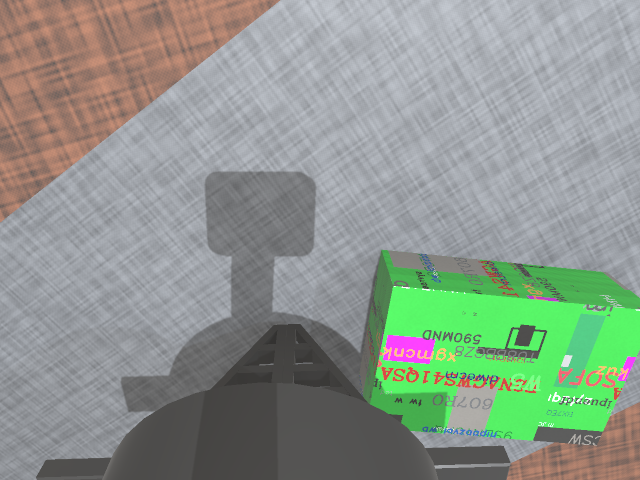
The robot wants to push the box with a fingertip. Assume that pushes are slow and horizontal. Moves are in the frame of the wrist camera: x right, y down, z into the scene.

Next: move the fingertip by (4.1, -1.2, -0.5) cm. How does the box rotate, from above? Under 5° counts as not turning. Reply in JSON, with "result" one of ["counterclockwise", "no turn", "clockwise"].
{"result": "clockwise"}

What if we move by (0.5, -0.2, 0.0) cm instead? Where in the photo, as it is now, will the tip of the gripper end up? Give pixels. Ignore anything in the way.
(299, 325)

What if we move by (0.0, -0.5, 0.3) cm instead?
(288, 314)
